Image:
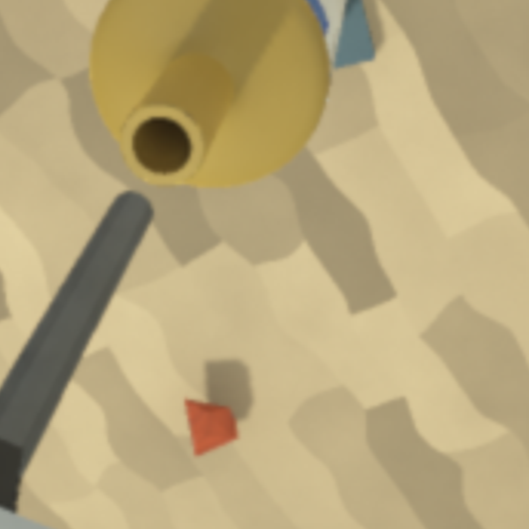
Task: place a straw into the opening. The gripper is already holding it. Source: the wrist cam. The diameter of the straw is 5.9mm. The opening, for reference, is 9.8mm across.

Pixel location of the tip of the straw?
(132, 210)
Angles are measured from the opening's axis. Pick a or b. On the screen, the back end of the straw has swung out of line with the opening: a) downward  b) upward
a
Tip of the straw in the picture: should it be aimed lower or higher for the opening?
lower
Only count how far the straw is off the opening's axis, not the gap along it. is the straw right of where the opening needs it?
yes
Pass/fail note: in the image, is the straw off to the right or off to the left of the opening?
Off to the right
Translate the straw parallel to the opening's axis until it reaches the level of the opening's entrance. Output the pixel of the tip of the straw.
(169, 147)
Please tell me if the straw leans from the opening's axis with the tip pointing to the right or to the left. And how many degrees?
1° right
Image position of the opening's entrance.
(161, 145)
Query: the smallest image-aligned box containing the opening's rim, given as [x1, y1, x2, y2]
[131, 116, 191, 174]
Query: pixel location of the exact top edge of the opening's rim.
(159, 116)
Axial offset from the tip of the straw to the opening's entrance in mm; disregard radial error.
25.1 mm
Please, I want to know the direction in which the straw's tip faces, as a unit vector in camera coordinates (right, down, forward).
[0.02, -0.27, 0.96]
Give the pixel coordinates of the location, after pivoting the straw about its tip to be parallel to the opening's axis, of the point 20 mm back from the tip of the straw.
(92, 278)
